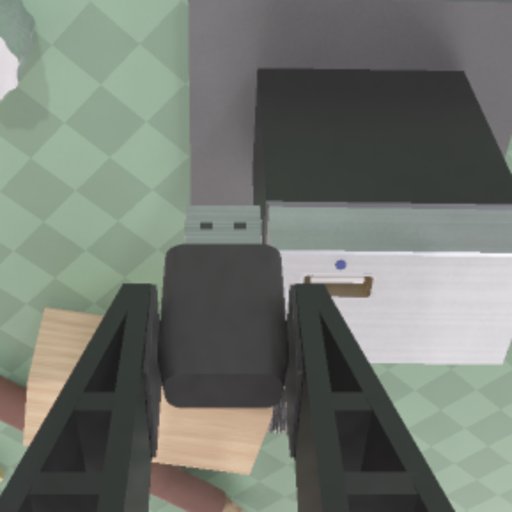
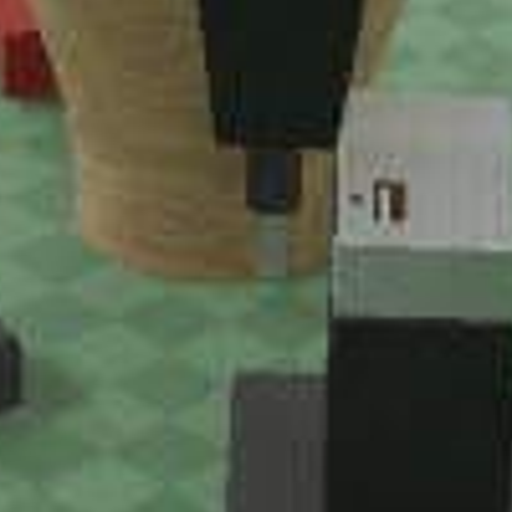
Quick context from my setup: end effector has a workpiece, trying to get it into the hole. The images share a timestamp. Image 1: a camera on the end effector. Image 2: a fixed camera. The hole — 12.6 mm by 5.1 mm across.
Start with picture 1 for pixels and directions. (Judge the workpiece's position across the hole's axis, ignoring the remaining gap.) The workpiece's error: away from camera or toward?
Toward the camera.
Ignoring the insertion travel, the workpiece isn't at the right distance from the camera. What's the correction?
Move it farther from the camera.
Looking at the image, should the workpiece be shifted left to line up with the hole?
No
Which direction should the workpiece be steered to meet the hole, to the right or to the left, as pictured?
It should be steered to the right.
